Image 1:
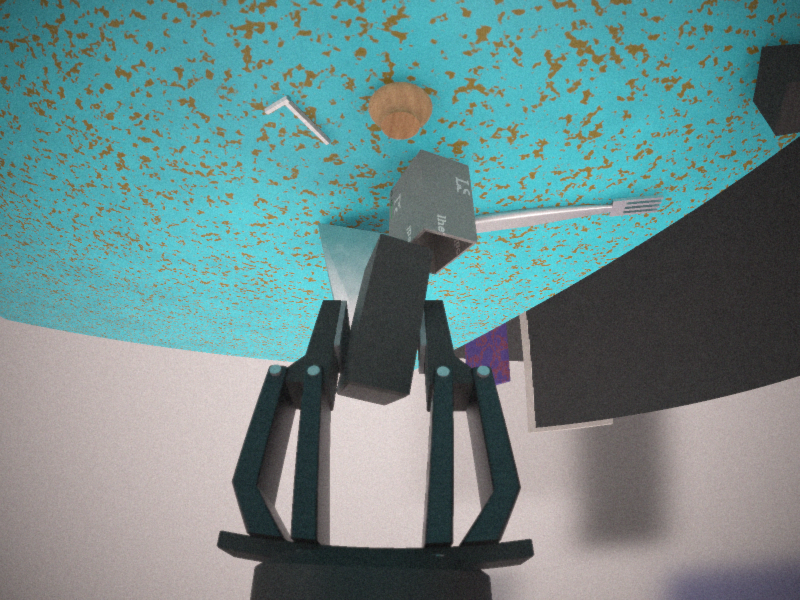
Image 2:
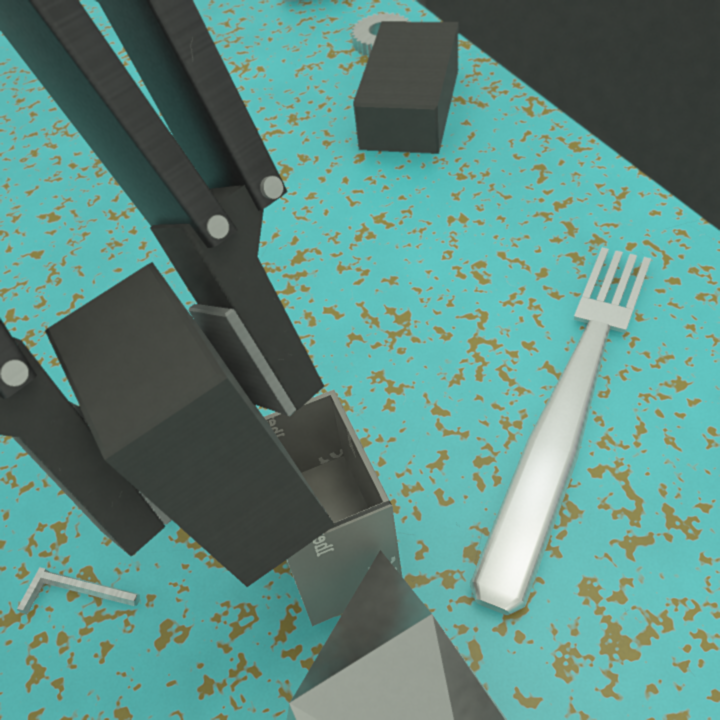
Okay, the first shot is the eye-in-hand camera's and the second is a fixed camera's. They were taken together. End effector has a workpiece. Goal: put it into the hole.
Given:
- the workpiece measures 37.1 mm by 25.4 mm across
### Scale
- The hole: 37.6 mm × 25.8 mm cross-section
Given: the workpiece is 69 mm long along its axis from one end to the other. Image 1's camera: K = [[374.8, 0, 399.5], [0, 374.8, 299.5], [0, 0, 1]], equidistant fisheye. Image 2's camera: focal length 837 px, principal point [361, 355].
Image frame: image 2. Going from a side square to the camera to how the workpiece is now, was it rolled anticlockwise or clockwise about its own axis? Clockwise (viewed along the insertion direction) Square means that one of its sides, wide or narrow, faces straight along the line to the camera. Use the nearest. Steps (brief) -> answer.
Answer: Across its tip, its midline runs from [221, 528] to [297, 475]
Square to the camera, that would run from [224, 532] to [293, 471]
So it's rolled about 8° clockwise
Answer: Clockwise

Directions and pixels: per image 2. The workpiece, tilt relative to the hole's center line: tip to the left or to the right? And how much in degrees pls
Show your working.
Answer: Tip at [259, 501]
50 mm back along its center line: [172, 401]
If it were straight, that would be at [213, 382]
The difference has a component of 44.6 px to the left
At about 4.93 px/mm, that's 44.6 / 4.93 = 9.0 mm
Its rear end leans asin(9.0 / 50) = 10° that way, so its tip points to the right
Answer: 10° right

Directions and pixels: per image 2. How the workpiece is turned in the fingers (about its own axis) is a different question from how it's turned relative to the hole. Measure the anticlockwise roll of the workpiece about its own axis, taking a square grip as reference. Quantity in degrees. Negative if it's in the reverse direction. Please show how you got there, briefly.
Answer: Across its tip, its midline runs from [221, 528] to [297, 475]
Square in the fingers, that would run from [228, 536] to [290, 468]
So it's rolled about 16° clockwise
Answer: -16

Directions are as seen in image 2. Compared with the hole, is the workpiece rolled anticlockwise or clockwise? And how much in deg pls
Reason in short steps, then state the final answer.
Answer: Across its tip, its midline runs from [221, 528] to [297, 475]
Matched to the hole, that would run from [219, 523] to [300, 480]
So it's rolled about 8° anticlockwise
Answer: 8° anticlockwise

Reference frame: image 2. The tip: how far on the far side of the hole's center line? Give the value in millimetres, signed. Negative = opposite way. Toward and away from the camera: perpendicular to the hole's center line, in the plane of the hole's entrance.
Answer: -7.5

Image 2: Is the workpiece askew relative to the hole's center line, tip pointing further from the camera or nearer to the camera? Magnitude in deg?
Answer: 1° further
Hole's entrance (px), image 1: [430, 254]
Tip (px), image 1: [396, 258]
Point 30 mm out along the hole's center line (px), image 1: [432, 310]
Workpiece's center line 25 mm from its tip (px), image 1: [387, 303]
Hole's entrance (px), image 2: [310, 463]
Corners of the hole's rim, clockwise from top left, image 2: [243, 428], [330, 394], [383, 502], [287, 542]
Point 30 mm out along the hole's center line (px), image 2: [292, 396]
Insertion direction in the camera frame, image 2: [0.10, 0.63, 0.77]
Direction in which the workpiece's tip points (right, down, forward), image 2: [0.26, 0.55, 0.79]
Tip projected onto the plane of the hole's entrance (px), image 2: [261, 506]
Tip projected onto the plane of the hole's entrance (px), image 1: [396, 253]

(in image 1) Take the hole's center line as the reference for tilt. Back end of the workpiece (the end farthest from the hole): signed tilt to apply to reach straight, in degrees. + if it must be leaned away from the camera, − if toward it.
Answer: 4°

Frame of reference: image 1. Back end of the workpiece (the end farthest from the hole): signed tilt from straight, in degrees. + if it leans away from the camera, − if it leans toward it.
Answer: -4°
